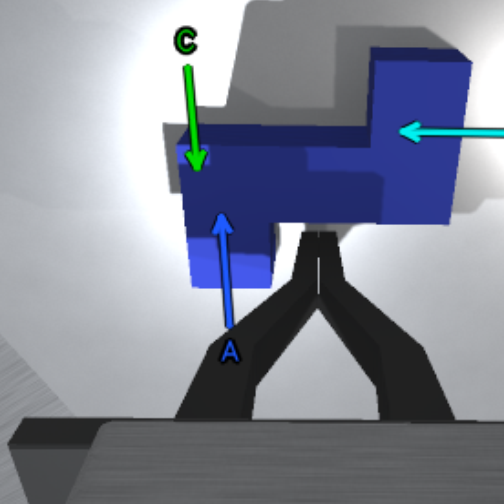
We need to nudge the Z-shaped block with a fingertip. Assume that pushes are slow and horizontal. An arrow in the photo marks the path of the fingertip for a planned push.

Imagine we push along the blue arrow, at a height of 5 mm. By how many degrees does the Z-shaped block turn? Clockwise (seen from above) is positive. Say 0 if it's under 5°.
16
